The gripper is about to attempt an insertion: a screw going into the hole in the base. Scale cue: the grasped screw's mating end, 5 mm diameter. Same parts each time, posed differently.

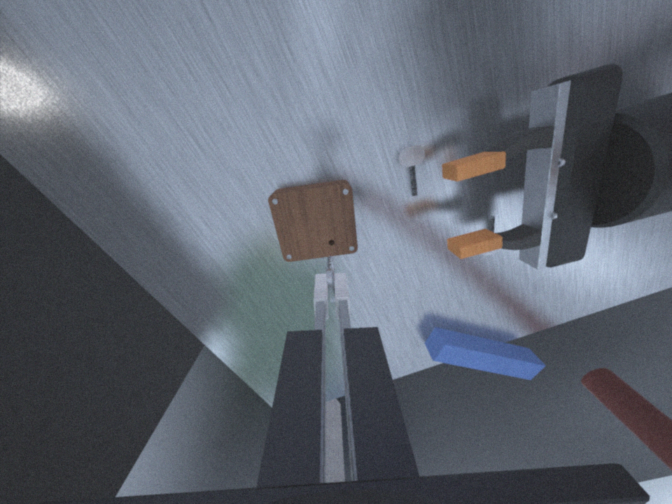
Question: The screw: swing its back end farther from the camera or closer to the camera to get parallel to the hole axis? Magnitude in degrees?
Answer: Closer, 2°

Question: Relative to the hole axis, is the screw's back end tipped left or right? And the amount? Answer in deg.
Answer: Left, 1°
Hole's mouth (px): (331, 242)

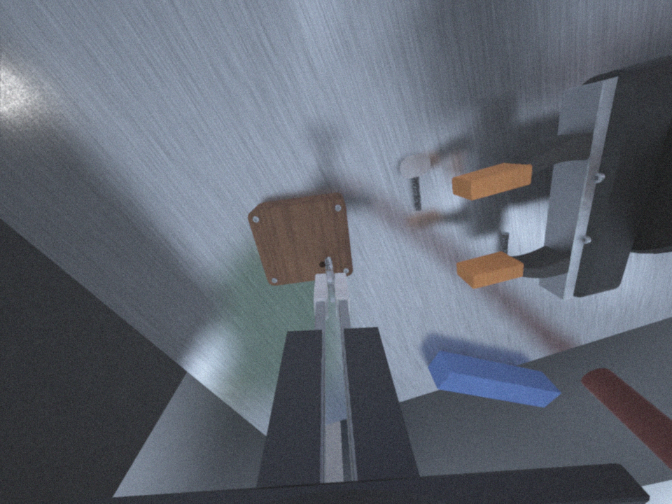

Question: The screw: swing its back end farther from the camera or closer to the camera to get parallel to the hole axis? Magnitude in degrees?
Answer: 0°

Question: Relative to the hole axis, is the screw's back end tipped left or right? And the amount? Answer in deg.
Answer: Right, 2°
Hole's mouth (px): (322, 264)

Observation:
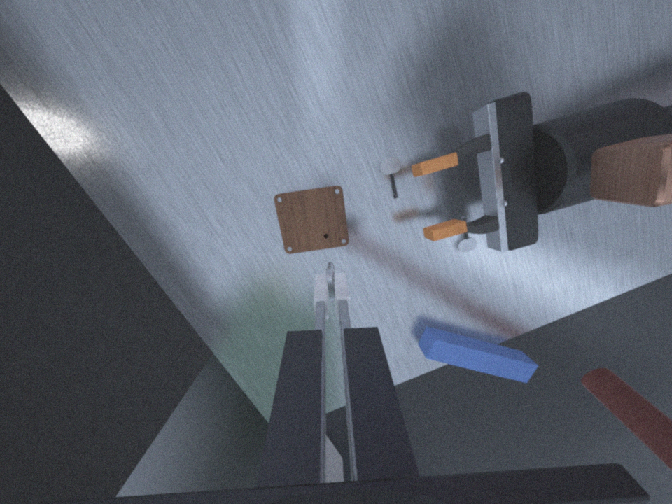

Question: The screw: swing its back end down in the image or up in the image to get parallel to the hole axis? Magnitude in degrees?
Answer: Up, 2°

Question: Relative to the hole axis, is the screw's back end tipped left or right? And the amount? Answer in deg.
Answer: Left, 1°
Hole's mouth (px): (326, 236)

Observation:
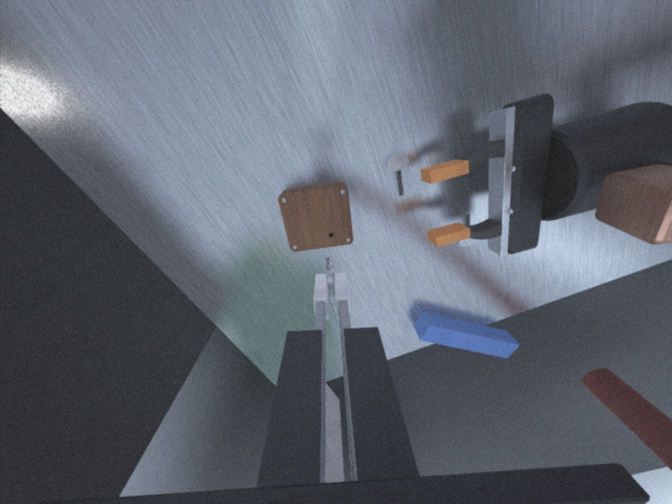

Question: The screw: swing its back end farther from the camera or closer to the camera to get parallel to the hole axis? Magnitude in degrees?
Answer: 0°

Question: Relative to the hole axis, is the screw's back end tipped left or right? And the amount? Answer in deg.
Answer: Right, 1°
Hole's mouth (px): (330, 235)

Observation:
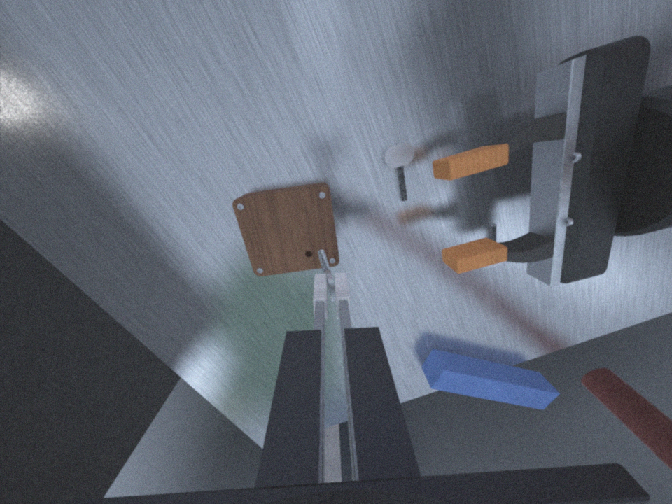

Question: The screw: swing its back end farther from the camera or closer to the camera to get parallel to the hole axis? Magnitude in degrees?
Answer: Closer, 15°

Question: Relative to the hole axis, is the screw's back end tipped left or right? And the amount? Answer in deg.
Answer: Right, 13°
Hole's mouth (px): (308, 254)

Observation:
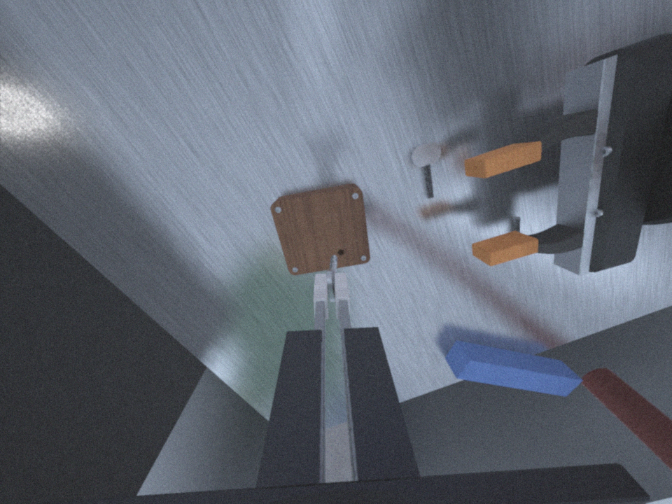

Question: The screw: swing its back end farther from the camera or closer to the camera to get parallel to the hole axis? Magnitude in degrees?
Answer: Closer, 5°

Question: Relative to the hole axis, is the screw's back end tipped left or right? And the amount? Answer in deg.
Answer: Left, 5°
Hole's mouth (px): (341, 252)

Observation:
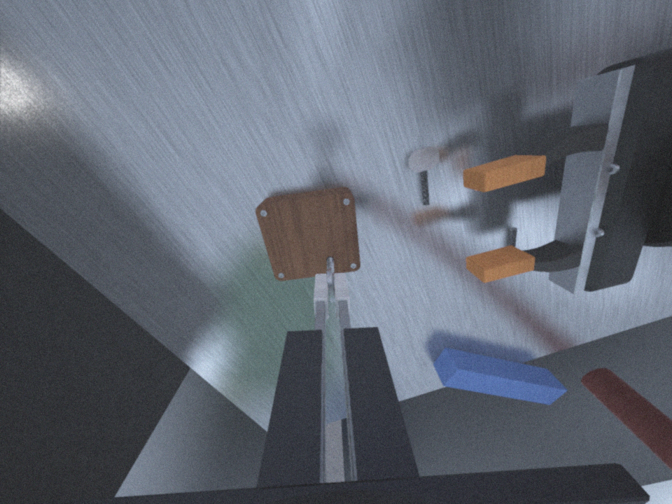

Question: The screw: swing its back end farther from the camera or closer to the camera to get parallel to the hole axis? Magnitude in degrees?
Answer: 0°

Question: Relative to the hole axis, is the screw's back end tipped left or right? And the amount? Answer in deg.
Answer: 0°
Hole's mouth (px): (330, 259)
